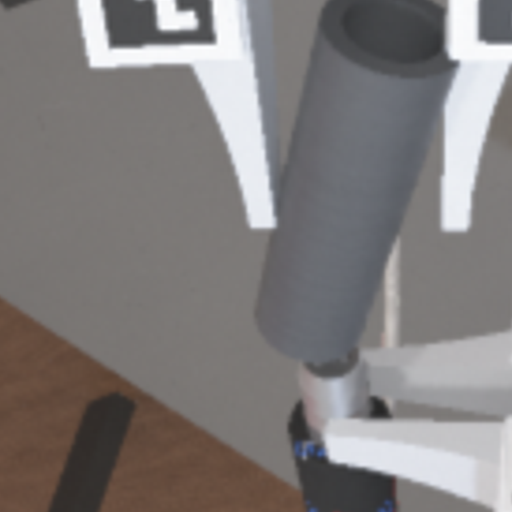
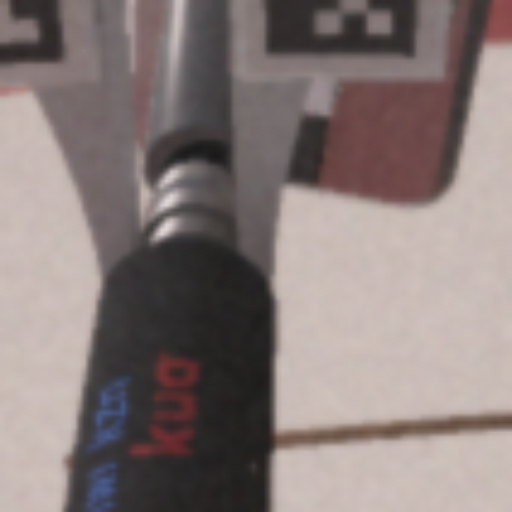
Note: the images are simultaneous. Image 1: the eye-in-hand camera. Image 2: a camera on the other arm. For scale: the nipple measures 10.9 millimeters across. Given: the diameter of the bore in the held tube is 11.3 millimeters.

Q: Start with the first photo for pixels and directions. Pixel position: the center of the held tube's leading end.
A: [309, 317]
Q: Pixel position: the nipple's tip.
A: [330, 355]
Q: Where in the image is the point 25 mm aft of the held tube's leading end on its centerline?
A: [342, 201]
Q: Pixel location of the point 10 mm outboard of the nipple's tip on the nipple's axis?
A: [325, 315]
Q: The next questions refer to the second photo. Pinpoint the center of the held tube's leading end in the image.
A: [212, 174]
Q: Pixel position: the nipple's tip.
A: [199, 194]
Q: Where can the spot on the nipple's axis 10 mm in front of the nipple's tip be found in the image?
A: [204, 145]
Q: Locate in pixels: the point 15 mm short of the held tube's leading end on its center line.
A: [222, 82]
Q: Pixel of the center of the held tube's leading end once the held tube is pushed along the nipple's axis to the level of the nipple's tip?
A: [208, 214]
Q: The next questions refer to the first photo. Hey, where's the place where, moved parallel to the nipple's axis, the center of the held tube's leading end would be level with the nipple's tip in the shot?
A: [314, 349]
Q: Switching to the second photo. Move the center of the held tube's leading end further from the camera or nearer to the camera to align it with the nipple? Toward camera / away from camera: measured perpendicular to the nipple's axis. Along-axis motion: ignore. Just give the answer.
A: nearer
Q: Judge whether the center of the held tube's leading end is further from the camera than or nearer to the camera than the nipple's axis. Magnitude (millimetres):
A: further, 2.5 mm
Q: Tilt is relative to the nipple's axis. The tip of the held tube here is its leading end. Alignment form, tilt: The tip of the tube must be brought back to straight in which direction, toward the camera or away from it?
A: The tip must be brought back 14° toward the camera.
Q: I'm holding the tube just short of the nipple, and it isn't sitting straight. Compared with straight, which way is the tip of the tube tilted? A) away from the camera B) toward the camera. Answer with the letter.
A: A
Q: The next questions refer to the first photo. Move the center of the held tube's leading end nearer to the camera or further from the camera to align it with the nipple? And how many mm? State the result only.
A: nearer, 1.6 mm
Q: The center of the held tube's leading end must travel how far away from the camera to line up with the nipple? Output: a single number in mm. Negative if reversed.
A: -1.6
